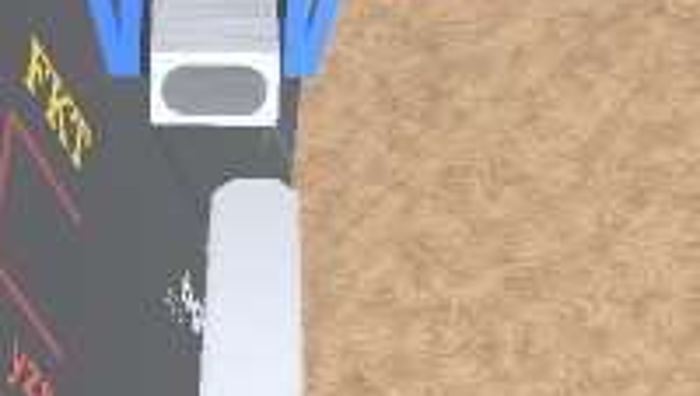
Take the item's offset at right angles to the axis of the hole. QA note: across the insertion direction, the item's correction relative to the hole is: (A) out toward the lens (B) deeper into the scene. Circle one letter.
A
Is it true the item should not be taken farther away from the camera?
Yes
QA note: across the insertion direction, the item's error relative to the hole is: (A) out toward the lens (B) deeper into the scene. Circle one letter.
B
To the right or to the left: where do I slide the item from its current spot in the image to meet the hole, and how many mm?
To the left, 5 mm
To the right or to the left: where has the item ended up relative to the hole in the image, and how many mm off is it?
To the right, 5 mm
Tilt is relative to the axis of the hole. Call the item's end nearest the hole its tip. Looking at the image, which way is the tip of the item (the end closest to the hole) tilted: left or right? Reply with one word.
right
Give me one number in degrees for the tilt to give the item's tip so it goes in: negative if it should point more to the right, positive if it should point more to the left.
+2°
